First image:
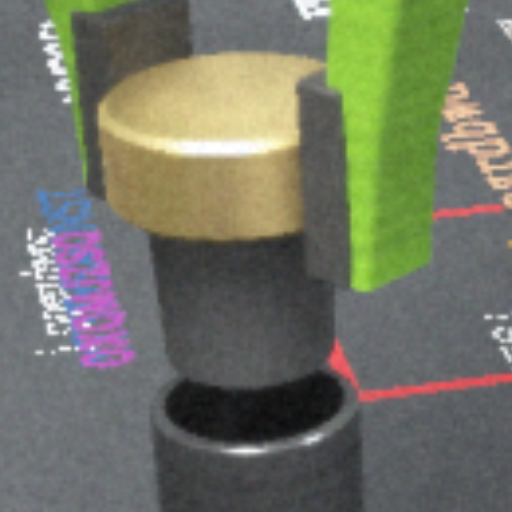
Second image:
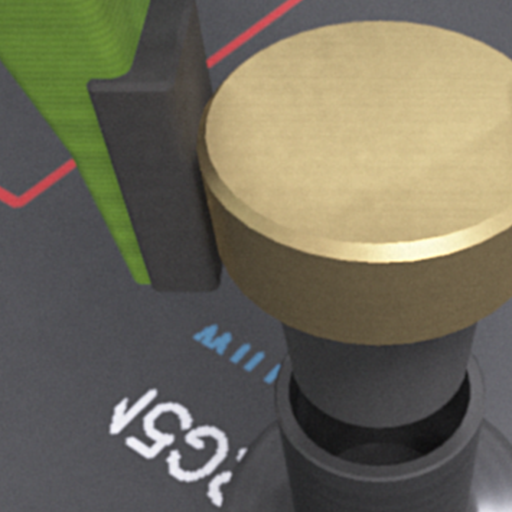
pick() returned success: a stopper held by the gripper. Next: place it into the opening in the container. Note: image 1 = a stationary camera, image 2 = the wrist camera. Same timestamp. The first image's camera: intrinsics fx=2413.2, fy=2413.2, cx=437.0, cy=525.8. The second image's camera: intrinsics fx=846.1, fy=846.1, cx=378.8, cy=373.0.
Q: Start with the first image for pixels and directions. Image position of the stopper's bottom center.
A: [250, 349]
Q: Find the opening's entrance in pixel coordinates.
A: [254, 400]
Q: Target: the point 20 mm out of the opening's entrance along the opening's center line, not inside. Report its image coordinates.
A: [244, 264]
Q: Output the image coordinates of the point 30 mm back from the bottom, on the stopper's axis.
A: [235, 138]
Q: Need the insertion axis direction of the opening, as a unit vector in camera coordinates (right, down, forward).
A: [0.03, 0.86, 0.50]
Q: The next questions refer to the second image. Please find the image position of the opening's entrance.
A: [379, 386]
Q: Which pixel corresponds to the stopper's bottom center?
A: [379, 352]
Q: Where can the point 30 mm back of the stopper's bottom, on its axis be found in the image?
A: [379, 167]
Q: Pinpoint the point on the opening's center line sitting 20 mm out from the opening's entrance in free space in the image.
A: [378, 286]
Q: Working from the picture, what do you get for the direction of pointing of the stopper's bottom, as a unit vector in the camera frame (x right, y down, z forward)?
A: [0.00, 0.58, 0.81]
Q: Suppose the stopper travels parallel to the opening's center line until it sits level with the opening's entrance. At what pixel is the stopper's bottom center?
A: [379, 387]
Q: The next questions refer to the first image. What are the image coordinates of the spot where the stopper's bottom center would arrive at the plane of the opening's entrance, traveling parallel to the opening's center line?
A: [254, 400]
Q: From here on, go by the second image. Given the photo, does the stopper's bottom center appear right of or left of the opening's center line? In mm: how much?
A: 0.0 mm
